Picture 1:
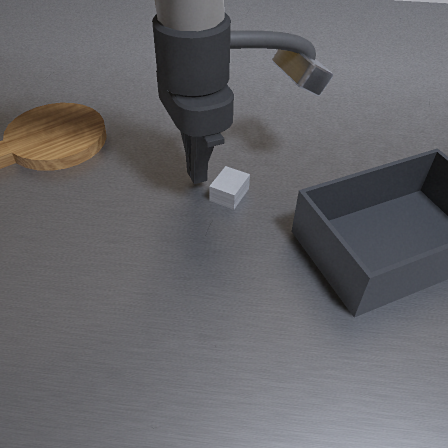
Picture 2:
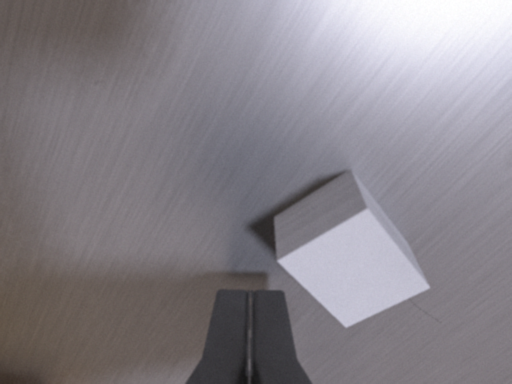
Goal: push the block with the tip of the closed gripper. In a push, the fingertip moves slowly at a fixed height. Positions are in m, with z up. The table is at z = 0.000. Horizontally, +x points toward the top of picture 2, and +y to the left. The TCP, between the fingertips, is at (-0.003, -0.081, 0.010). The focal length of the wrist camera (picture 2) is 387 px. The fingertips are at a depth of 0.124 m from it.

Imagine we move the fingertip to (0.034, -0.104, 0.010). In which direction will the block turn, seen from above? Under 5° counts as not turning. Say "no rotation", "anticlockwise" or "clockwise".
clockwise
